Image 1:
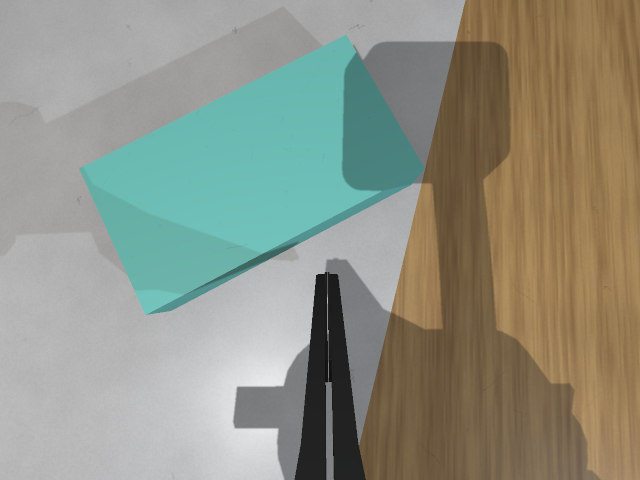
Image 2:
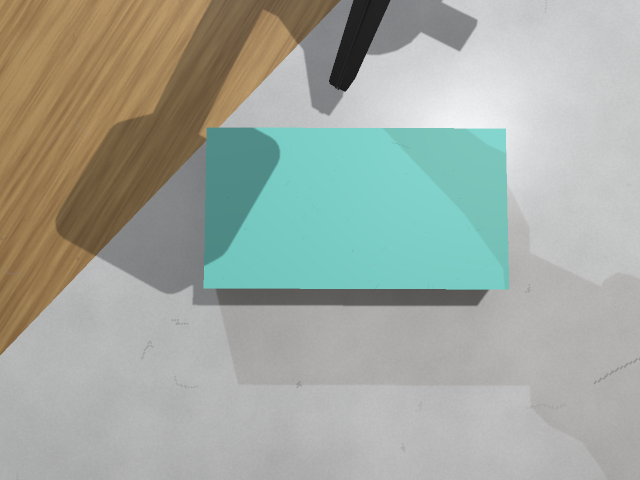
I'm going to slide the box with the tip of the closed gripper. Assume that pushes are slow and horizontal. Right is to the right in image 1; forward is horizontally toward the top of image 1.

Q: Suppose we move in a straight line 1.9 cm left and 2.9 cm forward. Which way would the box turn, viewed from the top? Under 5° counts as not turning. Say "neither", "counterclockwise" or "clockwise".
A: neither

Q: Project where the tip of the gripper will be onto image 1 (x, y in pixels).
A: (273, 200)
